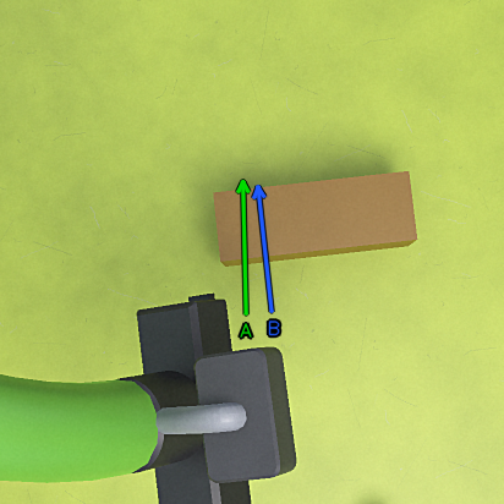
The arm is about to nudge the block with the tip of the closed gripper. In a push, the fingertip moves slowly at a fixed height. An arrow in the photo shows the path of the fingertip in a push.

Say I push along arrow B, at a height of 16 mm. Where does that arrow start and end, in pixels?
From (271, 311) to (258, 187)

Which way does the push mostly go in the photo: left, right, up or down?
up

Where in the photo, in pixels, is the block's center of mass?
(314, 220)

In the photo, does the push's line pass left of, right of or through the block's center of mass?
Left of it

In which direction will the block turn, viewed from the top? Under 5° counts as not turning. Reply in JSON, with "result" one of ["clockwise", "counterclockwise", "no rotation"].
{"result": "clockwise"}
